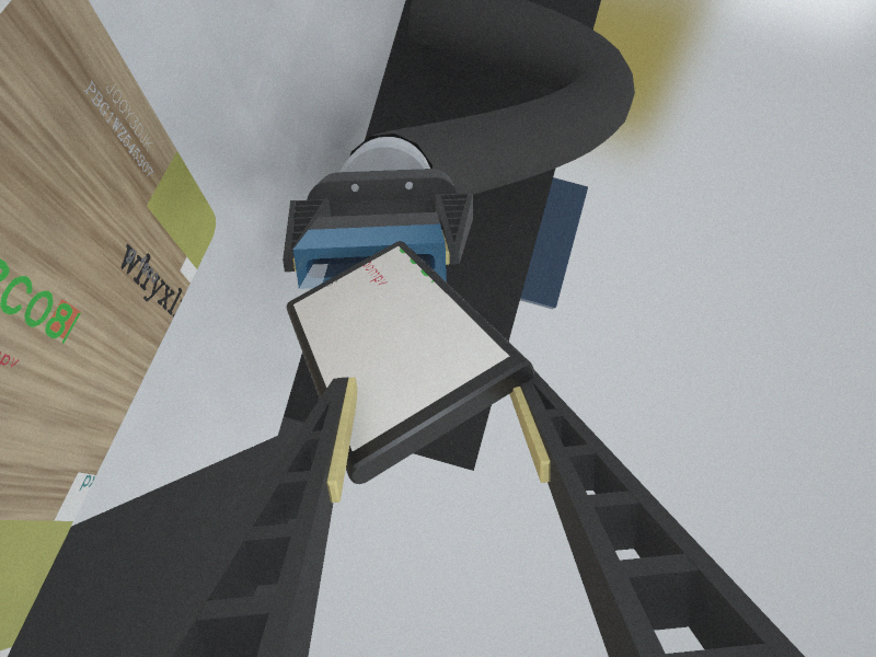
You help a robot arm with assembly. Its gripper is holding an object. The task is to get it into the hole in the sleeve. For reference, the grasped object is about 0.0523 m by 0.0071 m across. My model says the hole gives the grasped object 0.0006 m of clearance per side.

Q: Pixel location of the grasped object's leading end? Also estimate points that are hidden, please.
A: (347, 277)

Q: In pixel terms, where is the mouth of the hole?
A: (371, 266)

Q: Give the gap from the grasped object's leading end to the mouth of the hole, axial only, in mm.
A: 15 mm

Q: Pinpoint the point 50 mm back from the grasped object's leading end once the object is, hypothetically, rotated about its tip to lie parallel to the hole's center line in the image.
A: (330, 328)

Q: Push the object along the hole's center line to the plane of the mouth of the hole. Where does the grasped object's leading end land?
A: (351, 266)

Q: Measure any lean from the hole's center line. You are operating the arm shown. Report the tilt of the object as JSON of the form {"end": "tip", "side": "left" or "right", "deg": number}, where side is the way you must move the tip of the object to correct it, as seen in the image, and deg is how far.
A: {"end": "tip", "side": "right", "deg": 20}

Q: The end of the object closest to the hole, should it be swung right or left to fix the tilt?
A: It should be swung right.

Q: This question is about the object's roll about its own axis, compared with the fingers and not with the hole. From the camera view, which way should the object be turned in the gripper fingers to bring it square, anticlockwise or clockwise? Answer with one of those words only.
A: clockwise

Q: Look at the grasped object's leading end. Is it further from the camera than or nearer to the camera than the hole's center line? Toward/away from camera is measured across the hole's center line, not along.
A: further

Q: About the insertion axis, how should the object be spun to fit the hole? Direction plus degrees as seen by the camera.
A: CW 22°

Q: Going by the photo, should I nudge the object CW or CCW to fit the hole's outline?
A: Nudge it 22° CW.
